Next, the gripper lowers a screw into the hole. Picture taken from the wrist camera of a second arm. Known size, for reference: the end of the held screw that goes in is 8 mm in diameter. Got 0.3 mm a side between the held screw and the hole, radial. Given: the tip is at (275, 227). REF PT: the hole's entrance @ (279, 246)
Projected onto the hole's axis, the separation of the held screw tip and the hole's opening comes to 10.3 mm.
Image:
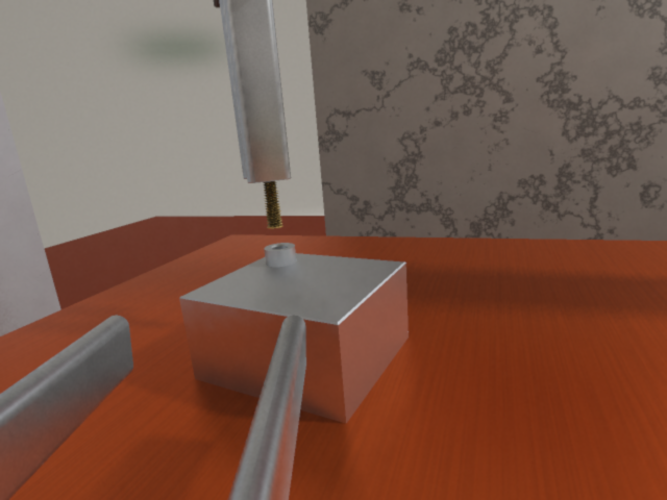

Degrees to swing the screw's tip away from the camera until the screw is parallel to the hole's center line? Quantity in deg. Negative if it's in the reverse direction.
5
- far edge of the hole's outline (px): (279, 244)
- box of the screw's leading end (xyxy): [267, 226, 282, 228]
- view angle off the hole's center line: 75°
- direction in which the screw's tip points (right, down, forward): [0.10, 0.98, 0.18]
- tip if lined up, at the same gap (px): (277, 227)
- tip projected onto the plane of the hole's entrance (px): (277, 247)
